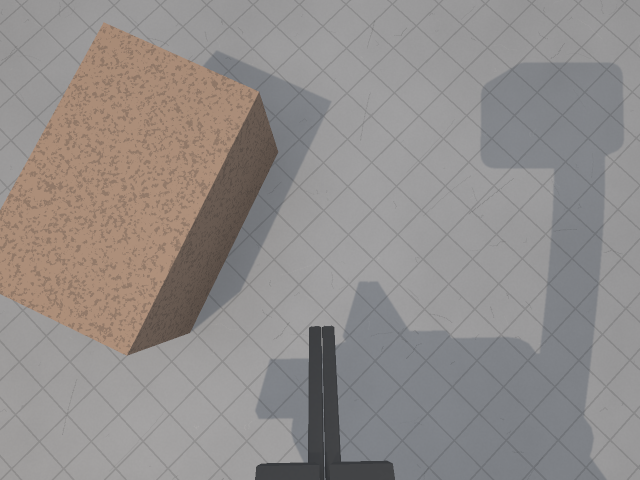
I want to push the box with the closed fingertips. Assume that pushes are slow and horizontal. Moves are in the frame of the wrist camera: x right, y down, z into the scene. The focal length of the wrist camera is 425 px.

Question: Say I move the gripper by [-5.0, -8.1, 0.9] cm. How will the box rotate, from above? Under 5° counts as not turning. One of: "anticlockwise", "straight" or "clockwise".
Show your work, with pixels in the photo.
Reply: The push goes from [322, 348] to [169, 94].
In the photo, it goes mostly up.
The center of mass is at [153, 201]. Projected to the push's height, it's at [143, 196].
The push's line passes right of the center of mass.
Pushing up, right of the center of mass, turns it counterclockwise.
Answer: anticlockwise
